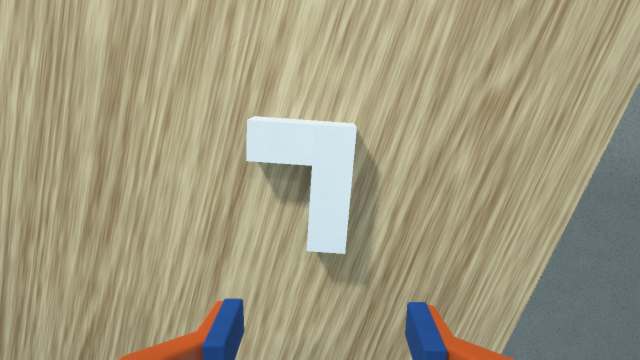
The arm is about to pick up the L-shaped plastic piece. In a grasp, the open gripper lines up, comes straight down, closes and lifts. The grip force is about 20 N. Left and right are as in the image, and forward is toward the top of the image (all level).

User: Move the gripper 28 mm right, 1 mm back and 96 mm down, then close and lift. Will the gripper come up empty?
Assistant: Yes.
